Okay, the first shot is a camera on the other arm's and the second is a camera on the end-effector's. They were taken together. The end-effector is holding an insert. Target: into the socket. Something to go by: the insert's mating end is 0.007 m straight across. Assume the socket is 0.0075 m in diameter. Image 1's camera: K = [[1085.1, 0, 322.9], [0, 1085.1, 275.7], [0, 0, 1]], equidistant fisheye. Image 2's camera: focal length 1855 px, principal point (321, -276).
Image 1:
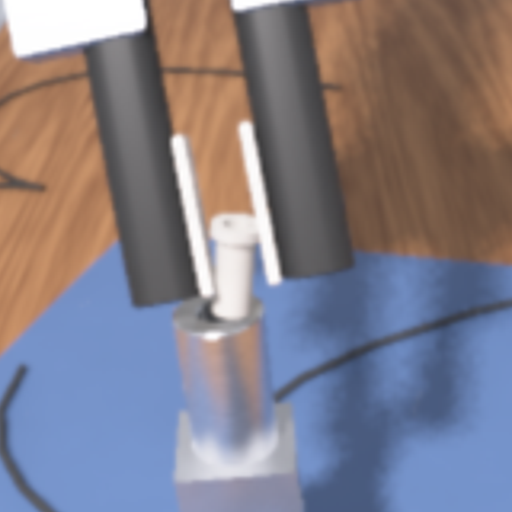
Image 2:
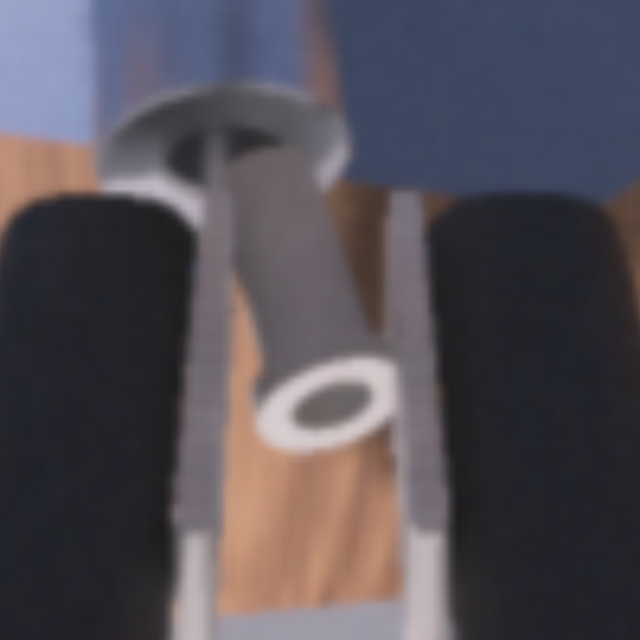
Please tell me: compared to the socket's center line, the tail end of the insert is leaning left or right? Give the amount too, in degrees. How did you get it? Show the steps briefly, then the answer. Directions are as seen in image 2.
Leading end at (264, 180)
10 mm back along its center line: (303, 308)
If it were straight, that would be at (277, 317)
The difference has a component of 26.1 px right
At about 15.9 px/mm, that's 26.1 / 15.9 = 1.6 mm
Its tail end leans asin(1.6 / 10) = 9° that way, so its leading end points left
Final answer: Right, 9 degrees

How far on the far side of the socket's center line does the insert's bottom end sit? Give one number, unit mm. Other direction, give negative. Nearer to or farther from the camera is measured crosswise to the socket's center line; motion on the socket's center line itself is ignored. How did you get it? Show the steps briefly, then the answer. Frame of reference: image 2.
Image 2: leading end at (264, 180), socket at (223, 163)
Image 1: leading end at (231, 309), socket at (217, 310)
Let g be the gap along the axis, d the offset away from image 2's camera, and s the offset to the right in image 2
s ≈ 2.6 mm
In image 2 it looks 1.4 mm out along the axis: 0.83 g + 0.56 d - 0.01 s = 1.4
In image 1 it looks -0.1 mm out along the axis: 0.87 g - 0.49 d - 0.03 s = -0.1
Solving: g = 0.8 mm, d = 1.4 mm
Final answer: 1.4
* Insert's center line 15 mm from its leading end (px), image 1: (236, 233)
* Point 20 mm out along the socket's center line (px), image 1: (205, 212)
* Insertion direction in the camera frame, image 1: [0.07, 0.88, 0.47]
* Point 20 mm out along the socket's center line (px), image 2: (246, 453)
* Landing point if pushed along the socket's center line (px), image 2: (263, 171)
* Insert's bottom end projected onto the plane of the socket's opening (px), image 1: (232, 313)

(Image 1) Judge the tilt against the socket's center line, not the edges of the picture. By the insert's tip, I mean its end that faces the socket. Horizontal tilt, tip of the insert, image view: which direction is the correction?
Right

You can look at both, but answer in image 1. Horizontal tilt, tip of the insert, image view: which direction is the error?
Left
